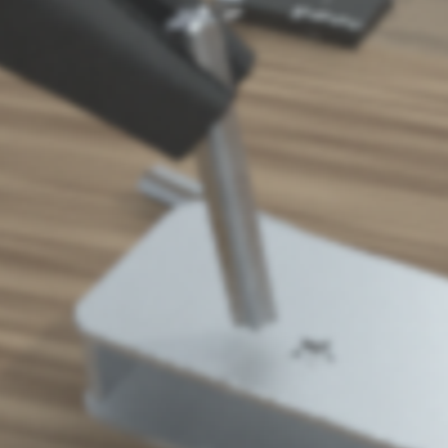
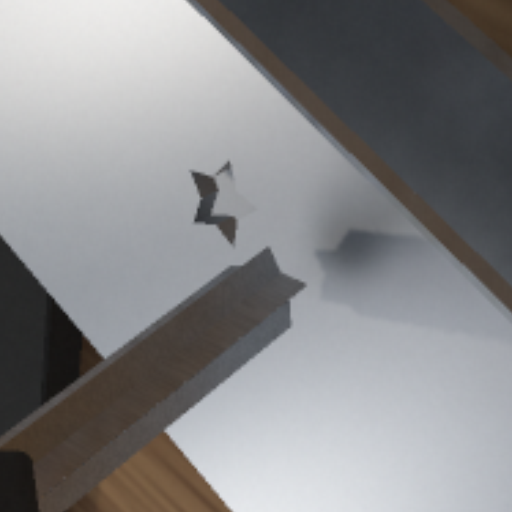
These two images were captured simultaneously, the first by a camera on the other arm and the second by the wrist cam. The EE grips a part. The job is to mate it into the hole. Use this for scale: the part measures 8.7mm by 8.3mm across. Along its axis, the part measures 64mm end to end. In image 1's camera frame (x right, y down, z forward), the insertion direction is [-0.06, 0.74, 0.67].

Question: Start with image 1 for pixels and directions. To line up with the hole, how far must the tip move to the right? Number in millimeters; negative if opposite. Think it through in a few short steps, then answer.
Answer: Tip at (256, 322), hole at (313, 352)
Gap along the axis ≈ 4.2 mm
Pushed straight in, it lands at (256, 338)
Its miss has a component of 56.7 px to the left
Scale that way ≈ 5.17 px/mm
Offset = 56.7 / 5.17 = 11.0 mm
Final answer: 11.0
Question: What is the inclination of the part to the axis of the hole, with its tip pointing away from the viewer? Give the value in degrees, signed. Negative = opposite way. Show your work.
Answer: If it were straight, the part would be seen about 49° from end-on
It's seen about 52° from end-on
Its tail end leans 52 - 49 = 3° away from the viewer, so its tip points toward the viewer
Final answer: -3
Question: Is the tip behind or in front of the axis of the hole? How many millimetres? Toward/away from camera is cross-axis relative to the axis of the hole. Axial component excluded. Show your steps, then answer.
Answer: Image 1: tip at (256, 322), hole at (313, 352)
Image 2: tip at (271, 285), hole at (220, 202)
Let g be the gap along the axis, d the offset away from image 1's camera, and s the offset to the right in image 1
s ≈ -11.0 mm
In image 1 it looks 5.6 mm out along the axis: 0.74 g + 0.67 d + 0.02 s = 5.6
In image 2 it looks 9.7 mm across the axis (down is positive): 0.81 d - 0.58 s = 9.7
Solving: g = 4.2 mm, d = 4.1 mm
Final answer: 4.1 mm behind
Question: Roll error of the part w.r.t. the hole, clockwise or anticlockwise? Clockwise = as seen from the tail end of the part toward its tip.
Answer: anticlockwise
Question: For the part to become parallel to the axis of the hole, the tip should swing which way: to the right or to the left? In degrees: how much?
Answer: 9° left
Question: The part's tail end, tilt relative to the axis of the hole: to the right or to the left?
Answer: left
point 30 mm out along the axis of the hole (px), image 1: (315, 227)
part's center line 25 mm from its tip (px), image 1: (233, 215)
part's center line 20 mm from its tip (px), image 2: (146, 381)
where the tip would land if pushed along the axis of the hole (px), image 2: (300, 269)
